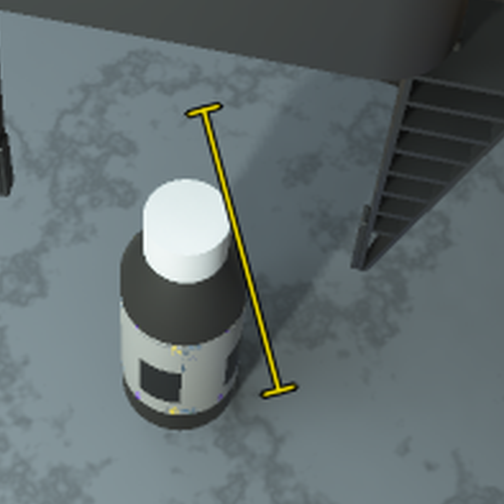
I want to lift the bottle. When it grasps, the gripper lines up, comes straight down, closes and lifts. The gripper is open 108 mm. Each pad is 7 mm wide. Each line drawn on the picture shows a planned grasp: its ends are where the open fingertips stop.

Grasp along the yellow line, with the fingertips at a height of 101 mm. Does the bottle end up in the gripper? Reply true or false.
false
